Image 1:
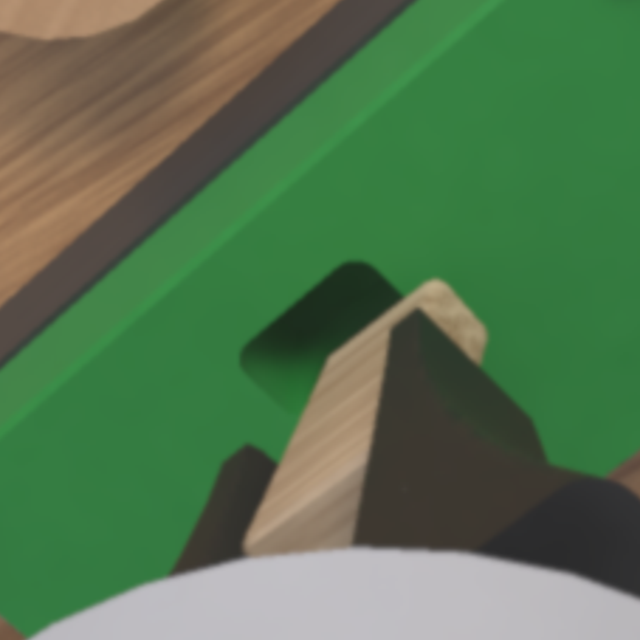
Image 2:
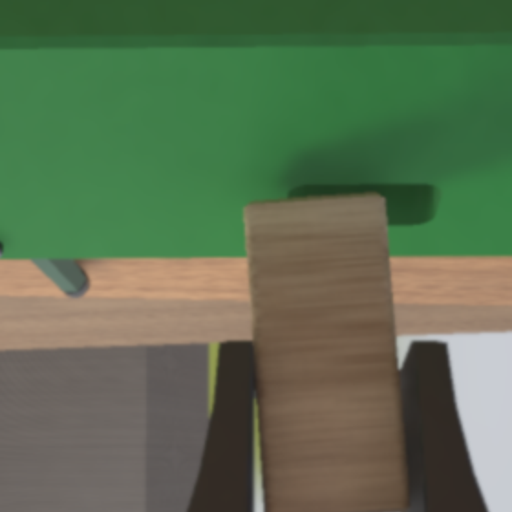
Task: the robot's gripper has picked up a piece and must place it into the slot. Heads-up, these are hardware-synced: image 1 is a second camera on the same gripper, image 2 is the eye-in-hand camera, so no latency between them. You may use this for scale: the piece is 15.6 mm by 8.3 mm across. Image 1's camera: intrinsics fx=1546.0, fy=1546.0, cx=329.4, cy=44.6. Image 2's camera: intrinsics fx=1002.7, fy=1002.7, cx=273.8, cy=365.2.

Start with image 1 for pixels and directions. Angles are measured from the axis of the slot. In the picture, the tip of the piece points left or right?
right
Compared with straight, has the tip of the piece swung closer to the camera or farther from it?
farther
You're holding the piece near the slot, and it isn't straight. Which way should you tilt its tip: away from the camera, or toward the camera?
toward
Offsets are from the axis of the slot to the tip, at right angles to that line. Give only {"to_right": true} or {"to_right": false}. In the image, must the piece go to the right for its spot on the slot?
{"to_right": false}
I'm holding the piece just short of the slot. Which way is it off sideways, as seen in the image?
Right.
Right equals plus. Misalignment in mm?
7.9 mm
